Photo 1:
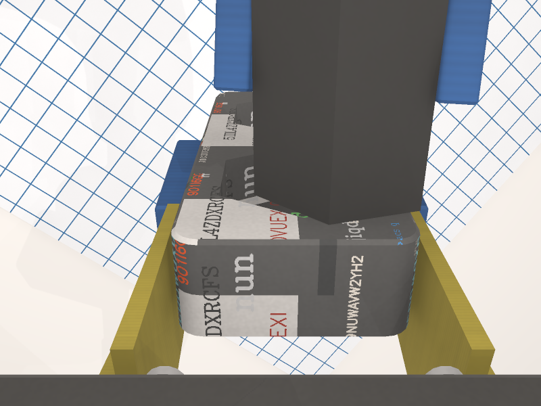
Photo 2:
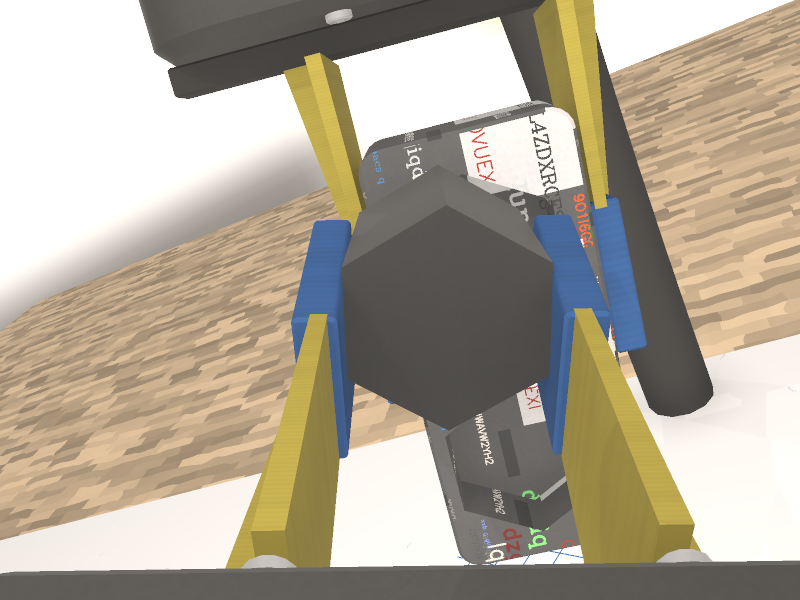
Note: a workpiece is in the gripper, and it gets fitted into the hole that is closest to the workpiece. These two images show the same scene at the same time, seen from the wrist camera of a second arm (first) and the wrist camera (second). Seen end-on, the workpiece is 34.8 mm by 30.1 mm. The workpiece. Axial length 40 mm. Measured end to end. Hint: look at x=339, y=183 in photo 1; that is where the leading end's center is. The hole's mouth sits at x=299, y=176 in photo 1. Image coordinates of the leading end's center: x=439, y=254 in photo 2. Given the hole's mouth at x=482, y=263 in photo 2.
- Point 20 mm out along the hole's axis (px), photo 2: x=491, y=293

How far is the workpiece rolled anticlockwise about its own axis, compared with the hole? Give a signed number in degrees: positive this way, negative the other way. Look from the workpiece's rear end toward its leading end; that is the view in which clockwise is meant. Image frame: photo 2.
-13

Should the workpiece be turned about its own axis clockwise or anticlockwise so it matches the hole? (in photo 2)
Anticlockwise
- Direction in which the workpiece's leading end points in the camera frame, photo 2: [0.02, -0.30, 0.95]

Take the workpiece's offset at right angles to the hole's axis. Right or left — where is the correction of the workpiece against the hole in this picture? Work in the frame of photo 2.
Right
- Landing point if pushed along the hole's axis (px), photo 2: x=439, y=254

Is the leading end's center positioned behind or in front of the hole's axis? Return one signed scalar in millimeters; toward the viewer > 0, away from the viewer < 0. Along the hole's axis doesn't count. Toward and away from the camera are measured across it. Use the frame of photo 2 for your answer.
3.6

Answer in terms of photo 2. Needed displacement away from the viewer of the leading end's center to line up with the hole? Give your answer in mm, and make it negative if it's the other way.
3.6
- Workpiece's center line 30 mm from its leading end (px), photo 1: x=349, y=23
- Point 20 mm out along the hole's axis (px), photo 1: x=302, y=77
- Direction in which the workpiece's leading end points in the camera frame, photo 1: [0.00, 0.90, 0.44]
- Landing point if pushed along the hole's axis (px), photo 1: x=339, y=184

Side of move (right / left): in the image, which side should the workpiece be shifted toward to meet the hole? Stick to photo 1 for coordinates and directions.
Left

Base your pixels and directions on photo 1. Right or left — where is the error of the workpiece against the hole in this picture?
Right
